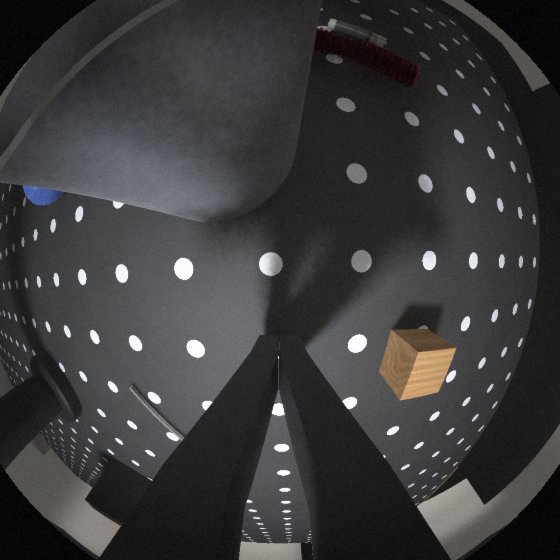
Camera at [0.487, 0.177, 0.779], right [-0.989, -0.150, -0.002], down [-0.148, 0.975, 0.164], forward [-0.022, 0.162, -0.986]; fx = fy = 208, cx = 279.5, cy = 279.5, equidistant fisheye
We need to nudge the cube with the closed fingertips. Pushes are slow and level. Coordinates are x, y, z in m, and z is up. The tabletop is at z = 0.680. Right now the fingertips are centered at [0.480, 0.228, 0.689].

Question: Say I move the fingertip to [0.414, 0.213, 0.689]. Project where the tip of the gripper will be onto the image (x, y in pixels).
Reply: [403, 337]

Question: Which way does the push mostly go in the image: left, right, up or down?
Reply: right

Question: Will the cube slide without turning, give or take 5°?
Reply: No.
